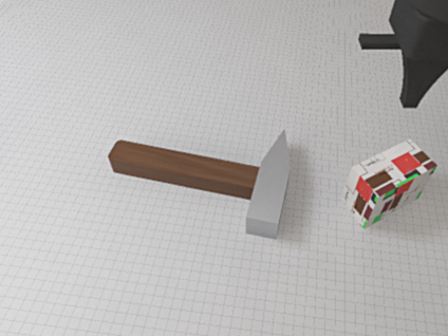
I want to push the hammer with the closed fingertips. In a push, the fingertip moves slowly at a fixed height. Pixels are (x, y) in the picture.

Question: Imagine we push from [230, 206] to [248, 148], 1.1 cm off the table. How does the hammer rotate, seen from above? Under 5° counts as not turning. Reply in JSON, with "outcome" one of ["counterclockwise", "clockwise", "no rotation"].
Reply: {"outcome": "clockwise"}

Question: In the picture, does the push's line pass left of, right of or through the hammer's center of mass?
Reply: Left of it

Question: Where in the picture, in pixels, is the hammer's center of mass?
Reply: [264, 186]

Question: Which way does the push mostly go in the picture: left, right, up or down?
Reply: up
